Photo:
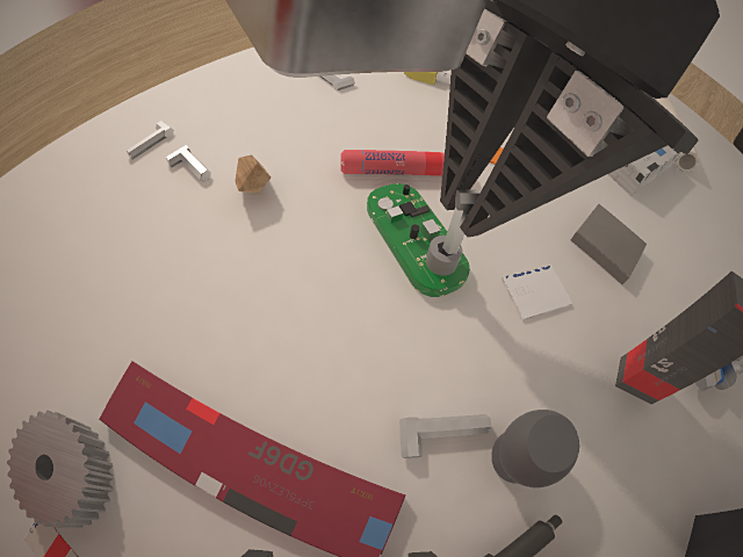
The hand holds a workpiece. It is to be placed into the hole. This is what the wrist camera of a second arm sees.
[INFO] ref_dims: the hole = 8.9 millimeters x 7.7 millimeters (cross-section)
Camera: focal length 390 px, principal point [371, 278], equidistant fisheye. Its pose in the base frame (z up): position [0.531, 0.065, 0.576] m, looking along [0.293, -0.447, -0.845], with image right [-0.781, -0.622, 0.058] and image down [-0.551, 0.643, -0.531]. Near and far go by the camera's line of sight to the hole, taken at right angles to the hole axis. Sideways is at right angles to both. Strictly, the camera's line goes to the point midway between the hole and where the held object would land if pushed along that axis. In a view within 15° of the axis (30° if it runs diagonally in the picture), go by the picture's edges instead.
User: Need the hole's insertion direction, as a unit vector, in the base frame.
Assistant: [0.00, 0.00, -1.00]
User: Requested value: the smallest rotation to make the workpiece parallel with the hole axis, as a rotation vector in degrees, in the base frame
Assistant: [3, 1, 0]
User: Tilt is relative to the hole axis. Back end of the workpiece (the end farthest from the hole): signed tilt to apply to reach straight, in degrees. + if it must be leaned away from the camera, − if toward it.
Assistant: 2.8°
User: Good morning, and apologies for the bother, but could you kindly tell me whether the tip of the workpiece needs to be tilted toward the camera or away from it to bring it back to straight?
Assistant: Toward
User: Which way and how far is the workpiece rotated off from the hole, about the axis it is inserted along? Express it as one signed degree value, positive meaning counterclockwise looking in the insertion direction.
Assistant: -22.5°
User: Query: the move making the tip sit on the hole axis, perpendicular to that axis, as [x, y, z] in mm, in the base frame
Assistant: [1.9, -0.1, 0.0]
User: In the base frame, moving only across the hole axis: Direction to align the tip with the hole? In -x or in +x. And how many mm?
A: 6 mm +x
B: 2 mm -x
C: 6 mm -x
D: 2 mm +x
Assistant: D
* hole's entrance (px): [446, 248]
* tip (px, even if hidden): [450, 247]
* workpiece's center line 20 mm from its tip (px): [461, 219]
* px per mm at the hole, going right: 2.2
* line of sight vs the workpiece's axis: 36.7°
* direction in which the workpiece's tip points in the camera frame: [-0.04, 0.49, 0.87]
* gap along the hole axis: 2 mm
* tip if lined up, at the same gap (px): [447, 245]
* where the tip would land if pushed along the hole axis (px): [449, 251]
